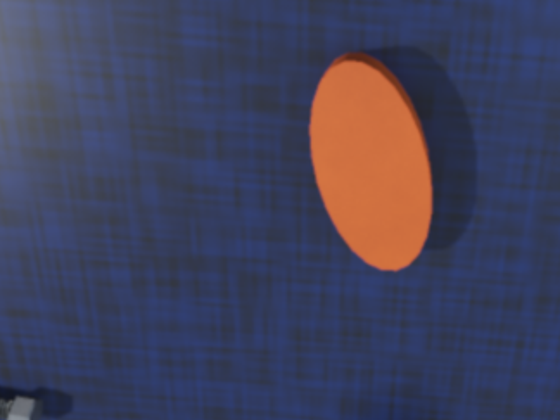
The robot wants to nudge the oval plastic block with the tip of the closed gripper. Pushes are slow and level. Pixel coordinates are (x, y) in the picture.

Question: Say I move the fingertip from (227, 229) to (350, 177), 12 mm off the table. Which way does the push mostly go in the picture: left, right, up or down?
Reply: right

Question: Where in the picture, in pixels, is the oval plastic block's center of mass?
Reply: (373, 165)

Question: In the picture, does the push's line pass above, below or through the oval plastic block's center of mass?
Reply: Through it

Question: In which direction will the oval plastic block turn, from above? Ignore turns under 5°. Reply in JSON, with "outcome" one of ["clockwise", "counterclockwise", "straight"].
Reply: {"outcome": "straight"}
